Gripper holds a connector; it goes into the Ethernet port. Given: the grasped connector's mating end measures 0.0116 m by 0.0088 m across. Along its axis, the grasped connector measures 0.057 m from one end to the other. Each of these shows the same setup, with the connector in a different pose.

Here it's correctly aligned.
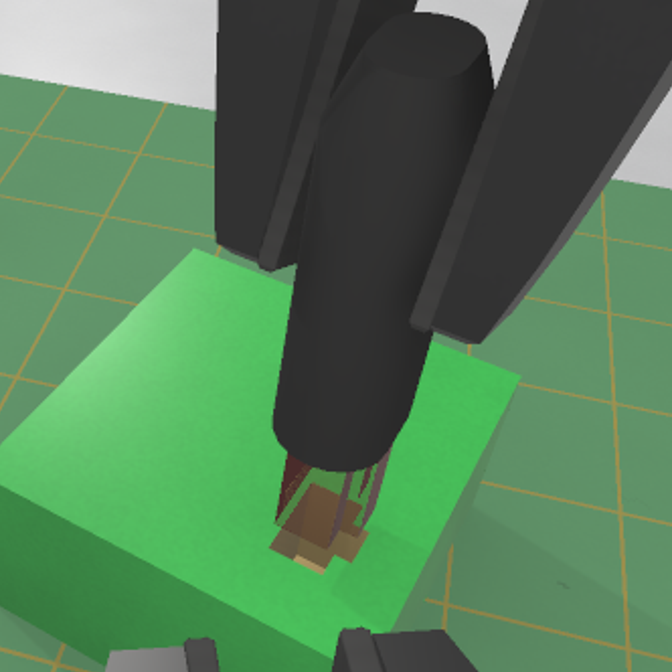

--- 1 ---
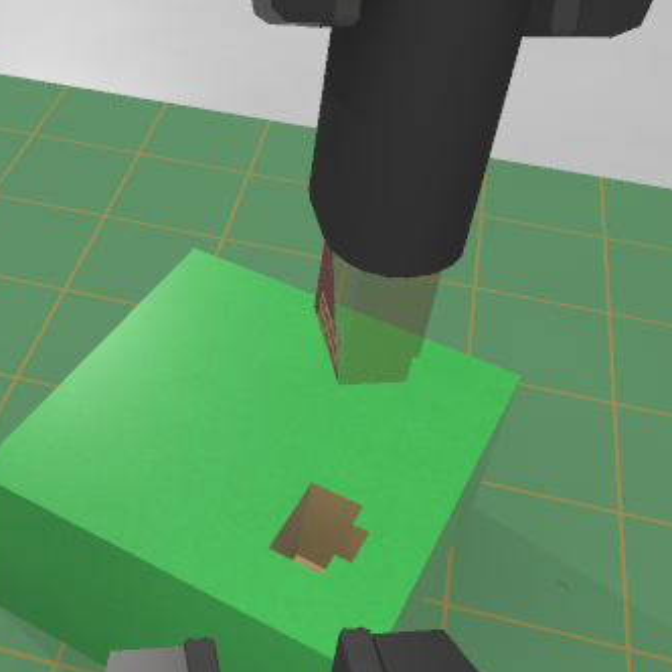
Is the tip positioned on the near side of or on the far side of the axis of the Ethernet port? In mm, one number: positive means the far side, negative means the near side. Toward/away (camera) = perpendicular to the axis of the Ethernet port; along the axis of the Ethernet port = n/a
0.1
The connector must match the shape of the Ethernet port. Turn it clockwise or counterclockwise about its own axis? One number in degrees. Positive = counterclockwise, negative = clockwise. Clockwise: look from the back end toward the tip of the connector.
-37
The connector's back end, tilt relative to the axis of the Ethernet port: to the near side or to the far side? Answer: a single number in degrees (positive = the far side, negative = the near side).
0
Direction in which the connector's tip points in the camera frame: [-0.02, 0.73, 0.68]

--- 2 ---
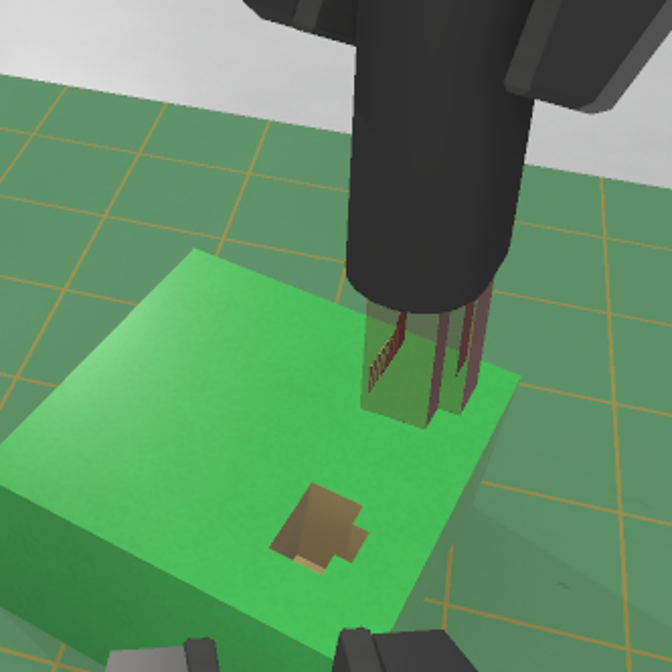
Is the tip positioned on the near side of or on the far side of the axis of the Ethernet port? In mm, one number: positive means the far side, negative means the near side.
-0.8
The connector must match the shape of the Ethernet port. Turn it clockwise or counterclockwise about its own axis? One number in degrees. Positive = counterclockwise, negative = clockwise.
0
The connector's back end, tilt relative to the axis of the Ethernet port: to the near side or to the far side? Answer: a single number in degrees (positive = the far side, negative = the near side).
2
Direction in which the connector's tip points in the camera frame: [0.08, 0.76, 0.64]

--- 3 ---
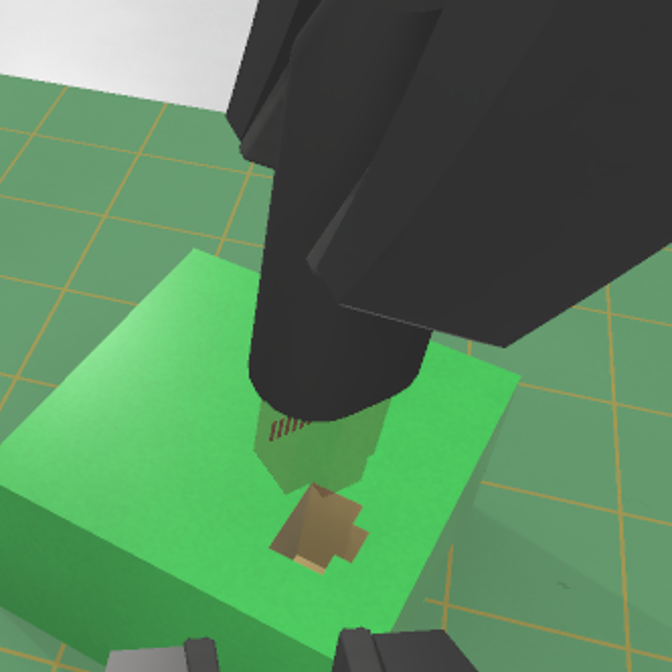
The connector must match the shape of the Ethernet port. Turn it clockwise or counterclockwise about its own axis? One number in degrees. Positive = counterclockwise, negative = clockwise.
30
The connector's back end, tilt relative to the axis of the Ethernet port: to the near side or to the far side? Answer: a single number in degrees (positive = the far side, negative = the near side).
-6
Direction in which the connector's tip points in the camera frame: [-0.02, 0.64, 0.77]

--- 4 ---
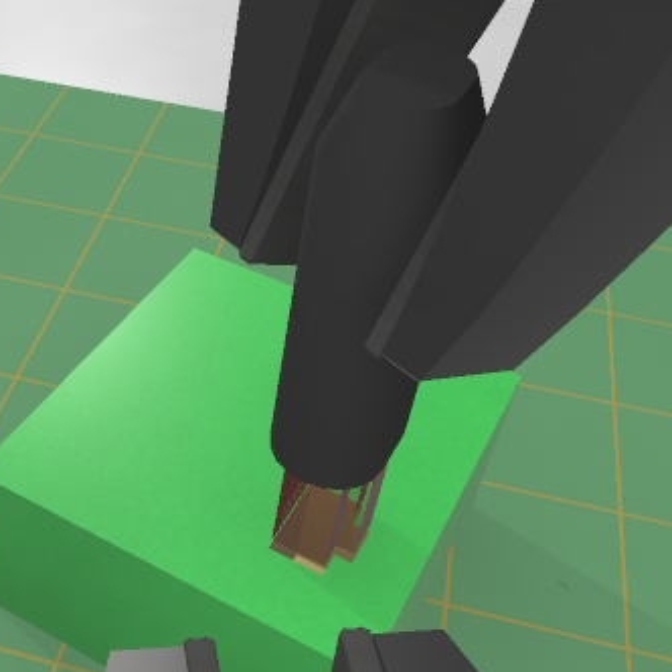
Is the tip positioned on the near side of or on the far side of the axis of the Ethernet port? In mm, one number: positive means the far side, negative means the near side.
-0.1
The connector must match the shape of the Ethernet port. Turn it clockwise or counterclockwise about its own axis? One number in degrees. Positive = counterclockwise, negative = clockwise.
0
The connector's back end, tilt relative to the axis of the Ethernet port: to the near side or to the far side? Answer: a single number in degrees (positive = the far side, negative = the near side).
0
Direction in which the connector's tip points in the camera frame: [-0.03, 0.73, 0.69]

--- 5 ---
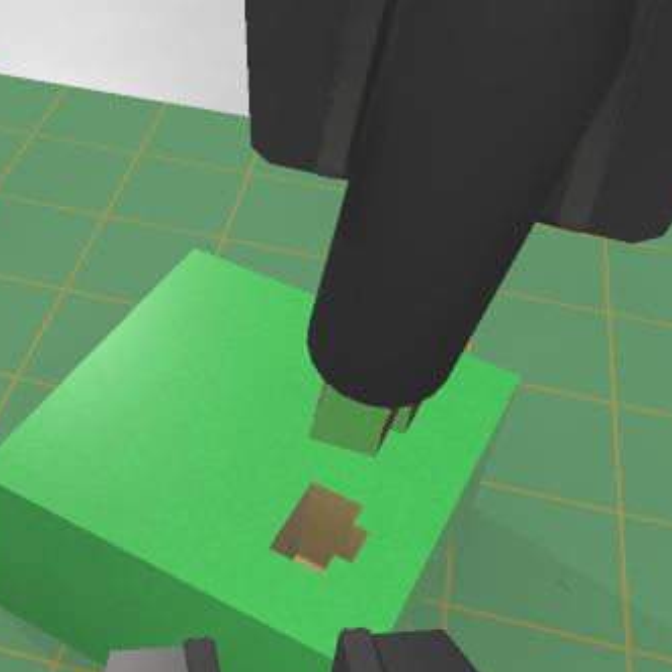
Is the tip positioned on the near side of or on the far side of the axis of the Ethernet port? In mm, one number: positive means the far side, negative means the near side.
-4.2
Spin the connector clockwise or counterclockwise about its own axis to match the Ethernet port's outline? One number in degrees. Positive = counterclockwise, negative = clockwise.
-14
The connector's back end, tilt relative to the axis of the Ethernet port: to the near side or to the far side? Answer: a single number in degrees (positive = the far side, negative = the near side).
-18
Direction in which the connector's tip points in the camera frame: [-0.01, 0.47, 0.88]

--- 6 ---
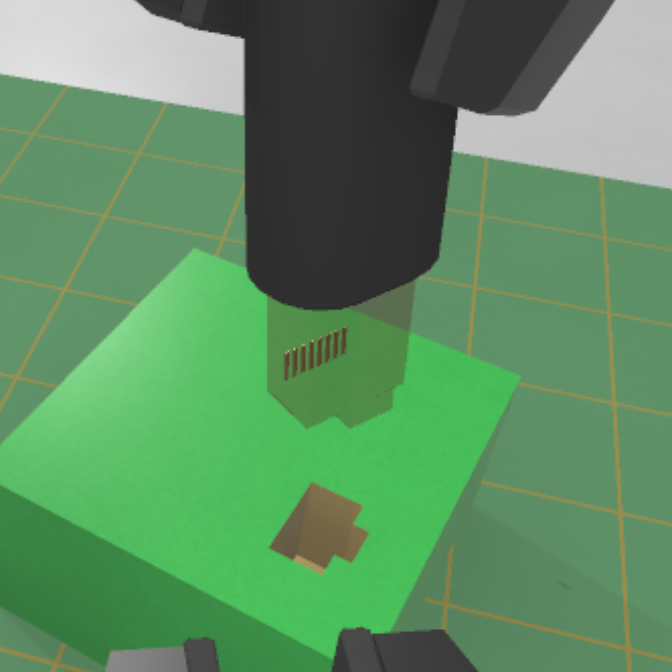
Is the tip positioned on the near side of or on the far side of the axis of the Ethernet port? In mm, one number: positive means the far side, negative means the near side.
-4.5
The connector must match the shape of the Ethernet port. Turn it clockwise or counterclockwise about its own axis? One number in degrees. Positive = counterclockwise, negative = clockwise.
29
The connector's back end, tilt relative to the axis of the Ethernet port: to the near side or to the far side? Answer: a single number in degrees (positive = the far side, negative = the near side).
2
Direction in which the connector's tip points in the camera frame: [0.06, 0.77, 0.64]

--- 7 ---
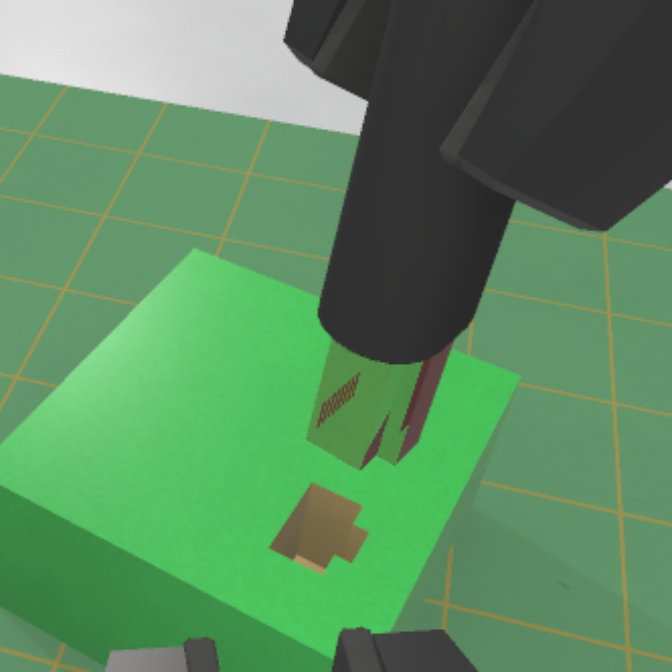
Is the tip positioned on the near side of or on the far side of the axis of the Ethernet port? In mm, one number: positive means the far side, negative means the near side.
-0.6
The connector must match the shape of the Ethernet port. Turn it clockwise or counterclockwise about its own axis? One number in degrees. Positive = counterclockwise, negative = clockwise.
8
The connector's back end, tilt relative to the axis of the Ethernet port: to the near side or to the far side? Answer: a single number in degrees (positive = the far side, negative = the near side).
6
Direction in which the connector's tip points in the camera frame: [-0.10, 0.78, 0.62]
